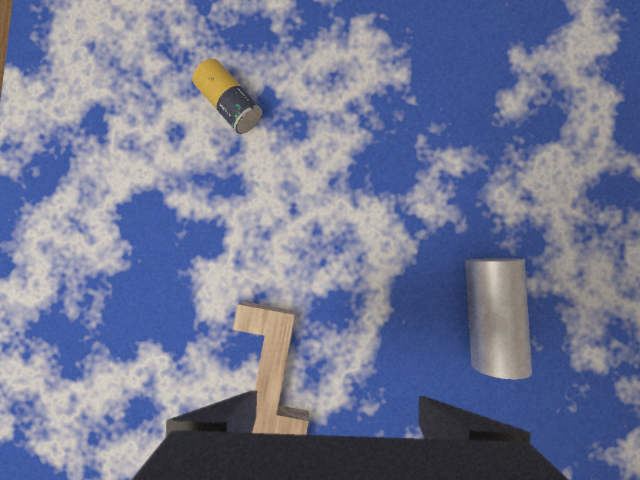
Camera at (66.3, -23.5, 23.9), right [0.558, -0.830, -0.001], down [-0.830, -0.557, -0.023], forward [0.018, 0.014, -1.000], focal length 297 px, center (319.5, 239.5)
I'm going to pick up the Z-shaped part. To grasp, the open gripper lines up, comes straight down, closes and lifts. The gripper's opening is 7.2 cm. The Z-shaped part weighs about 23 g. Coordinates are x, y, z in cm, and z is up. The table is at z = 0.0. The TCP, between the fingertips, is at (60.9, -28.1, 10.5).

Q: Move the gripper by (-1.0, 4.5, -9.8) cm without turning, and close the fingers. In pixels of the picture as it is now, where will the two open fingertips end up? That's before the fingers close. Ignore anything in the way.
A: (228, 315) and (321, 318)

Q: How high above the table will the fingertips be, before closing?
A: 0.7 cm

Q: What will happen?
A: It's held firmly, and lifts cleanly.

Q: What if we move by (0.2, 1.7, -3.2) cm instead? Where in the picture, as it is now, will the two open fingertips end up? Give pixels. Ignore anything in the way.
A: (246, 352) and (376, 356)
